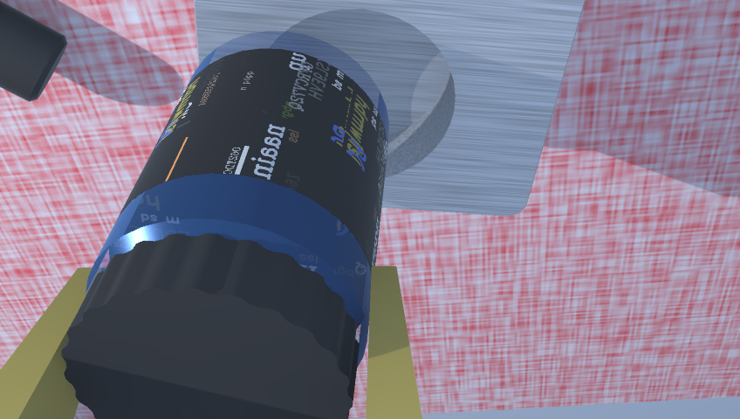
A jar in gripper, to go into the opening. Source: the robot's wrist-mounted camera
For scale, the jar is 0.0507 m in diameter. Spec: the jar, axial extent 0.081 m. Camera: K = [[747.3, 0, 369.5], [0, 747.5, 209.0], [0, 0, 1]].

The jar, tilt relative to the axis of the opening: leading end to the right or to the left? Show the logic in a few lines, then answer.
Leading end at (288, 121)
50 mm back along its center line: (246, 259)
If it were straight, that would be at (264, 262)
The difference has a component of 18.1 px to the left
At about 5.1 px/mm, that's 18.1 / 5.1 = 3.5 mm
Its back end leans asin(3.5 / 50) = 4° that way, so its leading end points to the right
=> Right

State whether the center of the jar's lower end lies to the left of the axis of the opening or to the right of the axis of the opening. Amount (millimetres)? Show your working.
Leading end at (288, 121), opening at (354, 102)
Gap along the axis ≈ 12.7 mm
Pushed straight in, it lands at (292, 93)
Its miss has a component of 62.3 px to the left
Scale that way ≈ 3.82 px/mm
Offset = 62.3 / 3.82 = 16.3 mm
=> Left, 16.3 mm

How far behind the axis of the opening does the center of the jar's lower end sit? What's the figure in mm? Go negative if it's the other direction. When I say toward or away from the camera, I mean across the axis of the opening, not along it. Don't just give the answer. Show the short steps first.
Leading end at (288, 121), opening at (354, 102)
Gap along the axis ≈ 12.7 mm
Pushed straight in, it lands at (292, 93)
Its miss has a component of 1.6 px toward the viewer
Scale that way ≈ 3.25 px/mm
Offset = 1.6 / 3.25 = 0.5 mm
=> -0.5

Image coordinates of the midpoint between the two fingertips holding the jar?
(239, 277)

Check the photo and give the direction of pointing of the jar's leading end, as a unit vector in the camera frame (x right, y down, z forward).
[0.08, -0.64, 0.77]

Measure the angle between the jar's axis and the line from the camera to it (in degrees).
35°

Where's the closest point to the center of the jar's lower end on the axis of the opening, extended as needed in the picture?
(353, 130)
